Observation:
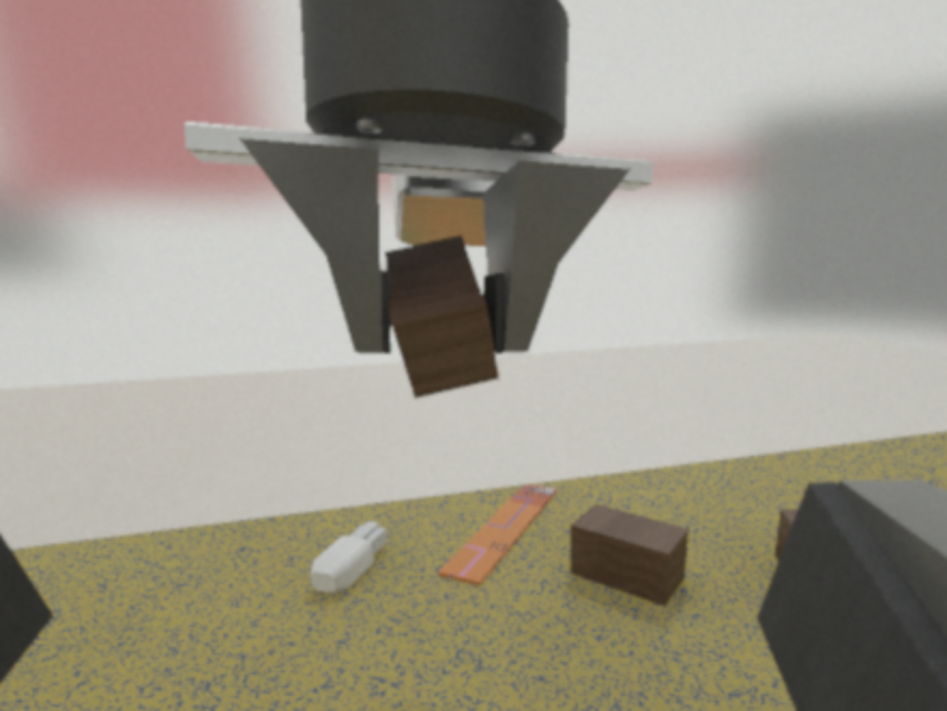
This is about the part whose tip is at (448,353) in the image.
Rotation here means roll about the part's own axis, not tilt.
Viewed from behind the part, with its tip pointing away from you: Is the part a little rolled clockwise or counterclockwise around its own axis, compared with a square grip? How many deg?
Clockwise, 15 degrees
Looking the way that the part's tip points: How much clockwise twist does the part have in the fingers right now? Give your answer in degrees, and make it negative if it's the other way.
15
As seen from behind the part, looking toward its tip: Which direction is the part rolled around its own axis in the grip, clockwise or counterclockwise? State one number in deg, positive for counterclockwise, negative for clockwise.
-15
